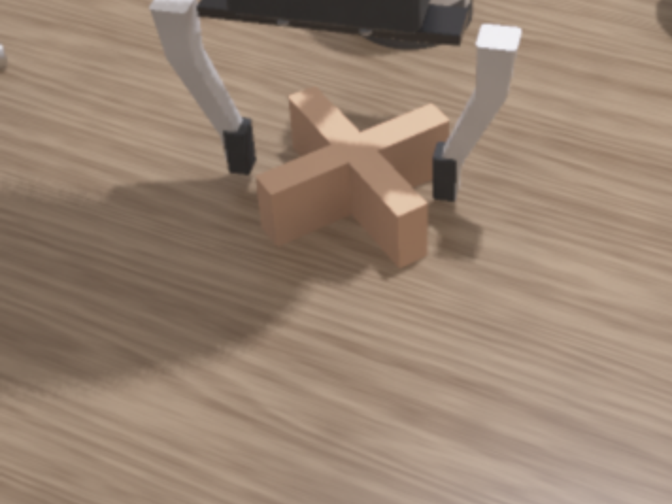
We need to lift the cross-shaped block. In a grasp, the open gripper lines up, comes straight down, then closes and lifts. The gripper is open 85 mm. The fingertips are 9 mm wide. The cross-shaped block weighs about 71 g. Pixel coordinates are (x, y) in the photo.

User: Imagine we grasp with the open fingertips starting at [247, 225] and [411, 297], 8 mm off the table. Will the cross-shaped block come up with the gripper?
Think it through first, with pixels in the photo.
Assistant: Way in: clear.
The fingers overlap it by 24 mm from their tips.
They only catch its edge, so the first finger pushes it aside.
Answer: No
